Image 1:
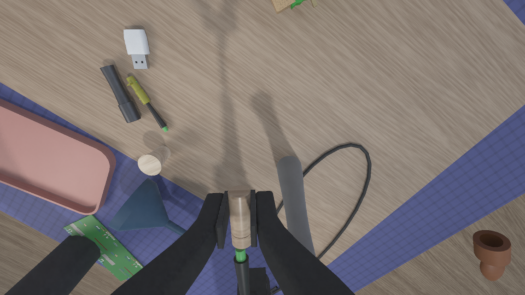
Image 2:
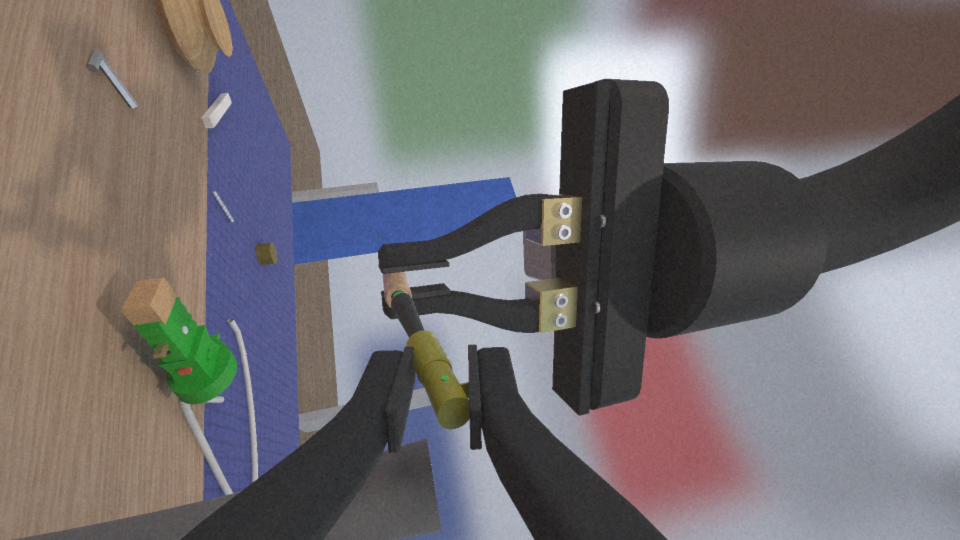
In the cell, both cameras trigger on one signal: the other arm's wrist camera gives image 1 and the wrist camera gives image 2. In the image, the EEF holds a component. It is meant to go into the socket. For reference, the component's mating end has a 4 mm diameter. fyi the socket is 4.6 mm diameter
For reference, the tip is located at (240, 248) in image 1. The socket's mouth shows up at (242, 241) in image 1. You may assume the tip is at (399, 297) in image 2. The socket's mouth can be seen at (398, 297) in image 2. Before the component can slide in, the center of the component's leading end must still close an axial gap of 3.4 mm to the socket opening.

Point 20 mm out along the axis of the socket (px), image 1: (244, 277)
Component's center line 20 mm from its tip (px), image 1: (244, 287)
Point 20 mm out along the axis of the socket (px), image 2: (403, 322)
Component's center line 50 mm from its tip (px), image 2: (443, 389)
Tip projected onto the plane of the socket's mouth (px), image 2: (398, 294)
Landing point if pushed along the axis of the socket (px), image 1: (239, 242)
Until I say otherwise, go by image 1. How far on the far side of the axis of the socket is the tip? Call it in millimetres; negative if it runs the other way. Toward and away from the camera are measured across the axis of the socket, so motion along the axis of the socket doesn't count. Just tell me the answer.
0.0
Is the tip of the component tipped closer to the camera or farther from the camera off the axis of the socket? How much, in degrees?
Farther, 6°
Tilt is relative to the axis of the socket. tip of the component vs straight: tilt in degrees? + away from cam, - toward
+6°
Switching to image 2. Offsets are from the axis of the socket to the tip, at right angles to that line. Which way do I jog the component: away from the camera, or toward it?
away
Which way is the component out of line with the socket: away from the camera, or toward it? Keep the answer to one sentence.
It is out of line toward the camera.
